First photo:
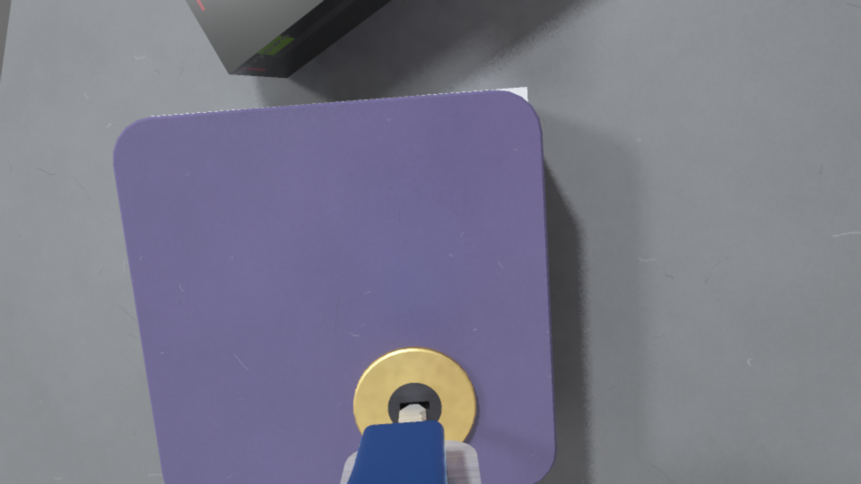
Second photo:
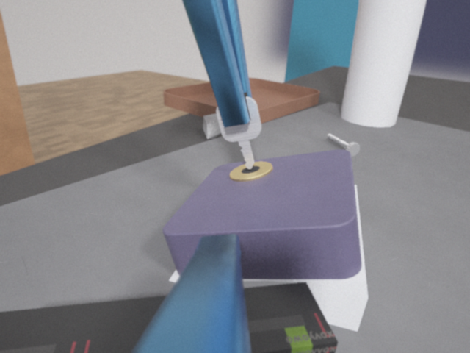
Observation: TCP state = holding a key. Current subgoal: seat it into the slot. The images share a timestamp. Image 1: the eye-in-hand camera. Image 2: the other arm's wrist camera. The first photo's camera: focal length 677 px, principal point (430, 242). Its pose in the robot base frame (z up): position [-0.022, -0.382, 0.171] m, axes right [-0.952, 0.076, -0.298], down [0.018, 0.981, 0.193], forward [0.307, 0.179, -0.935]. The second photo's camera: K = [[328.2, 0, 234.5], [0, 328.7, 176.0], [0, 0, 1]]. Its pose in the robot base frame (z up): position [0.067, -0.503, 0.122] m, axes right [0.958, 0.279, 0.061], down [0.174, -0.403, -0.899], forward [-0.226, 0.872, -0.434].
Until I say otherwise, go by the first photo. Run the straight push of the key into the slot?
Yes. It's lined up and straight, so guide it straight in.
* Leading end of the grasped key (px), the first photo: (414, 409)
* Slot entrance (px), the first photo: (414, 408)
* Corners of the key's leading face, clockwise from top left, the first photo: (409, 404), (418, 404), (419, 414), (410, 414)
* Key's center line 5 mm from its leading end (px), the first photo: (414, 419)
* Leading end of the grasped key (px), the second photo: (250, 168)
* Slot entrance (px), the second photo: (250, 169)
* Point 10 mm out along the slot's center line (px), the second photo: (247, 154)
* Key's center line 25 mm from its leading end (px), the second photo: (241, 130)
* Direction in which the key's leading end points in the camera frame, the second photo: [0.23, 0.91, 0.35]
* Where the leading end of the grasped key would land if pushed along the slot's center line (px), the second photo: (250, 169)
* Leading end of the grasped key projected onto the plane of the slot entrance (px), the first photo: (414, 407)
